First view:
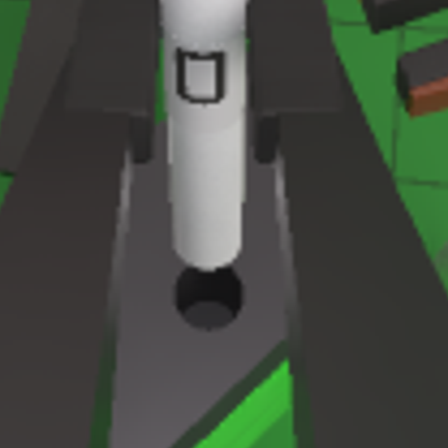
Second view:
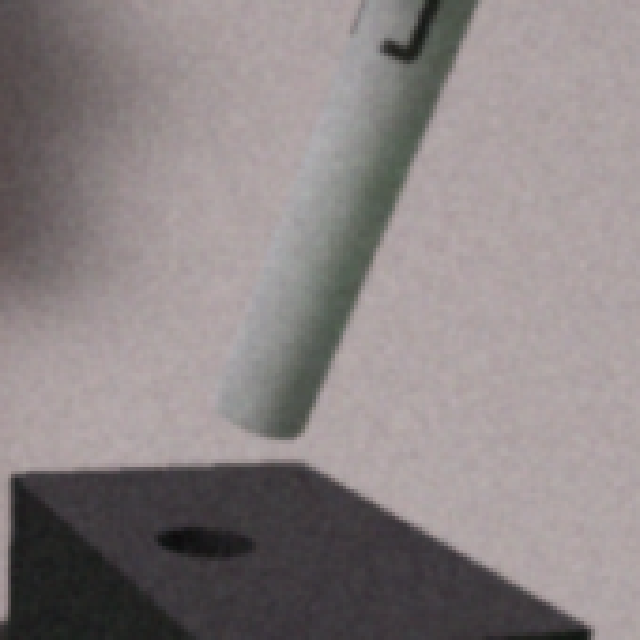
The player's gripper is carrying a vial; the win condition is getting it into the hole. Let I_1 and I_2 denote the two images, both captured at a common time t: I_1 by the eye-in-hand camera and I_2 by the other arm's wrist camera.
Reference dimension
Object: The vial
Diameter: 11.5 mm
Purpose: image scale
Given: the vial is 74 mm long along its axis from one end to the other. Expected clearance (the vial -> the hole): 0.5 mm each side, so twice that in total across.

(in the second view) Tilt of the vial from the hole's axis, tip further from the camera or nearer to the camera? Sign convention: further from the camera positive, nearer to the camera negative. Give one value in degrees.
4
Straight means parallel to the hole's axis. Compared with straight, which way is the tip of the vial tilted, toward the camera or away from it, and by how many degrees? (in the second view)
Away from the camera, 4°
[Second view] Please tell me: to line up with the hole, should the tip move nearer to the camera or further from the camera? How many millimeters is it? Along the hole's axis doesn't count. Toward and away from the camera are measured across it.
further, 1.1 mm
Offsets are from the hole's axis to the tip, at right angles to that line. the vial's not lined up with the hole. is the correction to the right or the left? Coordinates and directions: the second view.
to the left
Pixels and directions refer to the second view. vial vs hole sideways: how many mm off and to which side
4.9 mm, right
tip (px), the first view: (207, 241)
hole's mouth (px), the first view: (208, 294)
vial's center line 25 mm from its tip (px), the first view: (205, 151)
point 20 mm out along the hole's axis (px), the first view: (209, 265)
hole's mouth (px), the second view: (206, 542)
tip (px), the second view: (256, 421)
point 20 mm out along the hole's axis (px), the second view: (217, 381)
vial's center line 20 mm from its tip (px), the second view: (318, 262)
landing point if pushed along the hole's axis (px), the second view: (246, 548)
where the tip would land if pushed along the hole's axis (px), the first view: (206, 265)
